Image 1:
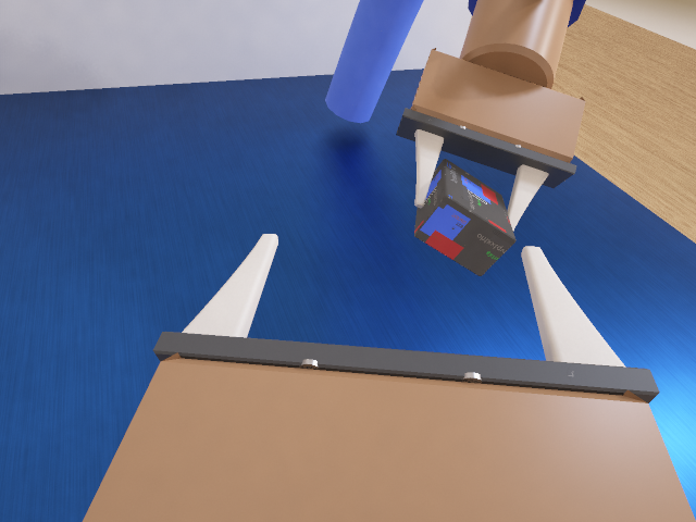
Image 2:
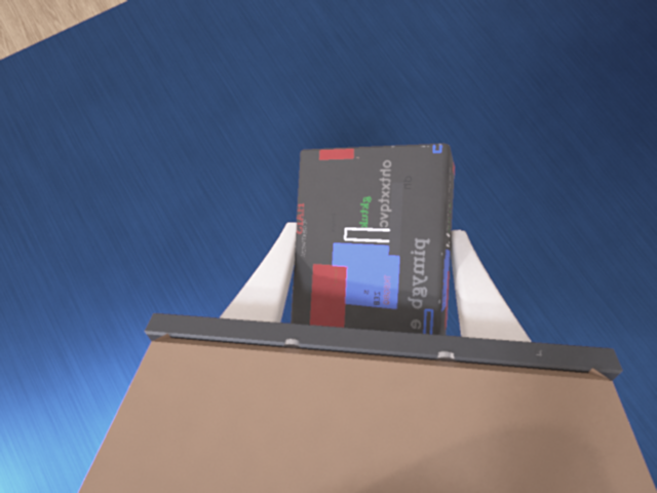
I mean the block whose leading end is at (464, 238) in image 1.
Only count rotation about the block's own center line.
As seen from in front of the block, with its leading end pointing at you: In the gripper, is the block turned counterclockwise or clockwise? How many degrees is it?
14 degrees clockwise
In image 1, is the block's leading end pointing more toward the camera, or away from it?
toward
